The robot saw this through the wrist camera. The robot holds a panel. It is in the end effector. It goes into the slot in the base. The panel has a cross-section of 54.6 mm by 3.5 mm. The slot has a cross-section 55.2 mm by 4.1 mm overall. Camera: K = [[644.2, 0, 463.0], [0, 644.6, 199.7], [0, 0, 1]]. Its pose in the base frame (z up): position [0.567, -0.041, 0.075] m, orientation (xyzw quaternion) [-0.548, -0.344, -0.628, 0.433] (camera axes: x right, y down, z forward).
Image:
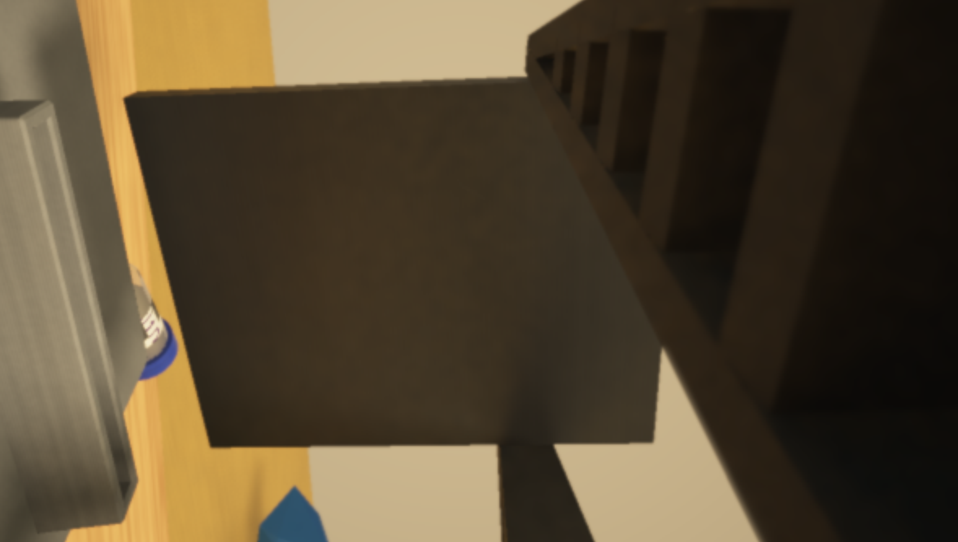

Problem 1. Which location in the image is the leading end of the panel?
(176, 286)

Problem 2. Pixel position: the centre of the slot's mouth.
(91, 332)

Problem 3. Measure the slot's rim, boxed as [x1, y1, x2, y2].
[34, 119, 134, 503]

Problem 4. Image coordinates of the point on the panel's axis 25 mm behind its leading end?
(353, 282)

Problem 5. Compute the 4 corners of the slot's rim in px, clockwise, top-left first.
(34, 130), (50, 119), (134, 481), (125, 503)

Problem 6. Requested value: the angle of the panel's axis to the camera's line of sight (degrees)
63

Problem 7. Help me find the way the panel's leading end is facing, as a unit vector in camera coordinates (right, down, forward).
[-1.00, 0.03, 0.05]

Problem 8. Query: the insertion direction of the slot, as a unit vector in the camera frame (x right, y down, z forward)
[-0.99, 0.04, -0.16]

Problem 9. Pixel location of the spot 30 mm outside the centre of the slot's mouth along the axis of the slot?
(329, 315)

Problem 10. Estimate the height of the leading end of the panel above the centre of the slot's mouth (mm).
9

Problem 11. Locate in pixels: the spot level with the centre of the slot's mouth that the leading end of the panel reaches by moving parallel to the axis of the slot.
(107, 291)

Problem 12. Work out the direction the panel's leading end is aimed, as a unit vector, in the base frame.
[0.07, 0.20, -0.98]

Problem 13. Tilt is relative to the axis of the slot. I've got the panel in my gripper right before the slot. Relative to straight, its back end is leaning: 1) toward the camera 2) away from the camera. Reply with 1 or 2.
1

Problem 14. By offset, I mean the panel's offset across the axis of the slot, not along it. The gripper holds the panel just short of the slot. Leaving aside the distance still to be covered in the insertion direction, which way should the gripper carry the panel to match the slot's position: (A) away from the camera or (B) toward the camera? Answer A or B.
B

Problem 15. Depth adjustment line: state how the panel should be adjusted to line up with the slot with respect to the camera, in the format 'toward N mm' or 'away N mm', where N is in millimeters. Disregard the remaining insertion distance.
toward 5 mm

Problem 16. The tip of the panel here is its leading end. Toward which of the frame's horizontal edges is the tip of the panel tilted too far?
Toward the top edge

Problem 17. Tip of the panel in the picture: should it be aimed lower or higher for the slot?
lower

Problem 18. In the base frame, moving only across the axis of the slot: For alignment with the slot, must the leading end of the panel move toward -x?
no

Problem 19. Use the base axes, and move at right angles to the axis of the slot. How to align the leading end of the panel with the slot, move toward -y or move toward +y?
-y

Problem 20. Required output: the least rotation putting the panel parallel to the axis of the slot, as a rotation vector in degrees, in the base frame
[-12, 4, 0]

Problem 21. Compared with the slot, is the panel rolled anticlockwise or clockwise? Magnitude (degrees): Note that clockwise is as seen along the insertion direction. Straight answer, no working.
1° clockwise

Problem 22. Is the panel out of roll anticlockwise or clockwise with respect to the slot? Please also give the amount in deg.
1° clockwise
